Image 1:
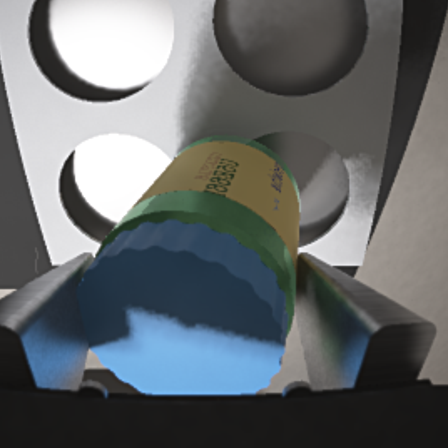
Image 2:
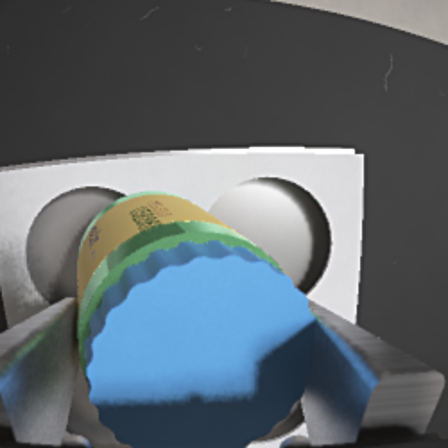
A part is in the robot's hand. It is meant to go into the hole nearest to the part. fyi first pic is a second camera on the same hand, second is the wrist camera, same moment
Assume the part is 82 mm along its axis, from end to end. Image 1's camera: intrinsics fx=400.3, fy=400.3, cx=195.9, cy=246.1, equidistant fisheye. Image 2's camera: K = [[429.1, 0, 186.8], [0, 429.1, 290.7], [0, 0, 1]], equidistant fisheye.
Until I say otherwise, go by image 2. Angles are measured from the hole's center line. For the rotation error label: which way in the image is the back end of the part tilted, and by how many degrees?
Right, 10.3°
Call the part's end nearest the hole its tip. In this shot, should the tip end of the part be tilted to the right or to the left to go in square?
It should be tilted to the right.
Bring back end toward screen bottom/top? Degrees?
Toward screen top, 3.6°
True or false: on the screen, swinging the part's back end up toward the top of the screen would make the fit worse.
False
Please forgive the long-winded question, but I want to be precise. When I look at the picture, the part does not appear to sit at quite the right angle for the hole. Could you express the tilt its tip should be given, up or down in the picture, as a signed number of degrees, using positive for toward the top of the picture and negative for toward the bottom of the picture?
-3.6°
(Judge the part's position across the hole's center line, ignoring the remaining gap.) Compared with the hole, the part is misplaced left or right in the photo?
Right
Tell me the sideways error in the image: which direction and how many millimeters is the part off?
Right, 24.4 mm
